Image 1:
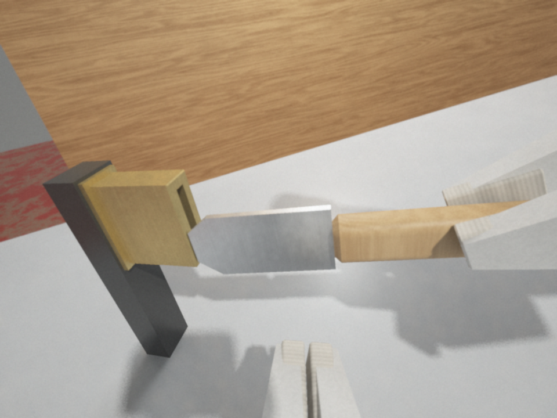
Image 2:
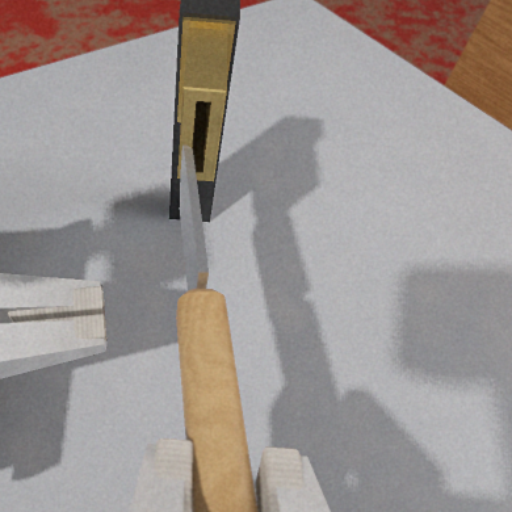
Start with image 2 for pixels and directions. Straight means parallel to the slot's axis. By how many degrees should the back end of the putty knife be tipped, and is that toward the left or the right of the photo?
8.1°, toward the left.

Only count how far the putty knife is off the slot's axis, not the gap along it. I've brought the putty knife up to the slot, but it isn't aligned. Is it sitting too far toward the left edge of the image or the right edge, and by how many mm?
The left edge, 4.3 mm

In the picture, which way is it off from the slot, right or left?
left

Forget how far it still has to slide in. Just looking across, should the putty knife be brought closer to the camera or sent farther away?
closer

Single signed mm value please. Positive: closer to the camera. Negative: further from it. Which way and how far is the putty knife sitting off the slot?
-8.6

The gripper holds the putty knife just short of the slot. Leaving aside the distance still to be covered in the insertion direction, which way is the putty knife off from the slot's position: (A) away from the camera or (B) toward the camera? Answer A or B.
A
